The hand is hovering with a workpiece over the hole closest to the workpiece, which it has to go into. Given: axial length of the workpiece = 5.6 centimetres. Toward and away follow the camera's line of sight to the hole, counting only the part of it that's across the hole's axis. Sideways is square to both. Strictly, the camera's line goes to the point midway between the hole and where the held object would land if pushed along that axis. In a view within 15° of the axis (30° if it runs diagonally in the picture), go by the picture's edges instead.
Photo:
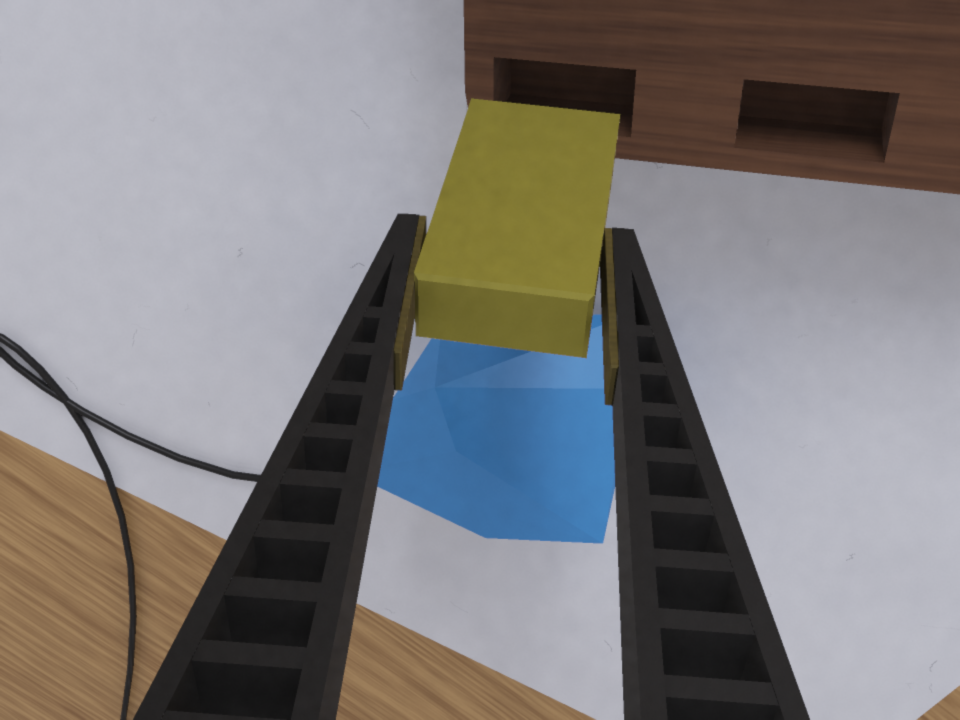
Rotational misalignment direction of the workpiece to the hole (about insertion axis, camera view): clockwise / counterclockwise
clockwise
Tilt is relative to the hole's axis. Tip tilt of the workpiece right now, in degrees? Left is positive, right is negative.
+7°
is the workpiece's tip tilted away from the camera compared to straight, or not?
no
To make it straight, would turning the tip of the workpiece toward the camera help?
No
